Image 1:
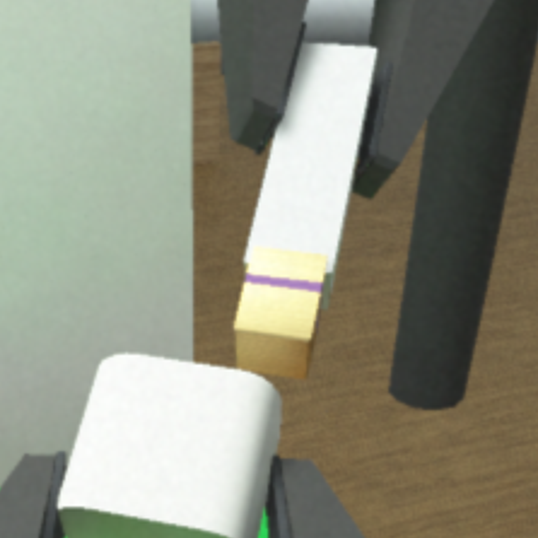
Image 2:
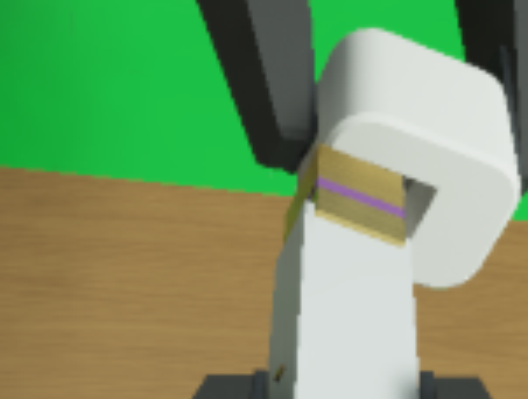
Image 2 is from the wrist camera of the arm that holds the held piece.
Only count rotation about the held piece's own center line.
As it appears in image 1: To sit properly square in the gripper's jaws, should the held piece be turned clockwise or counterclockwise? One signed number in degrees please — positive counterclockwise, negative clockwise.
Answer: -23
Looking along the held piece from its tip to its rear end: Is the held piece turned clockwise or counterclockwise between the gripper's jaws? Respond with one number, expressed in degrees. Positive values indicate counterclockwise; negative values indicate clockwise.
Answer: 23
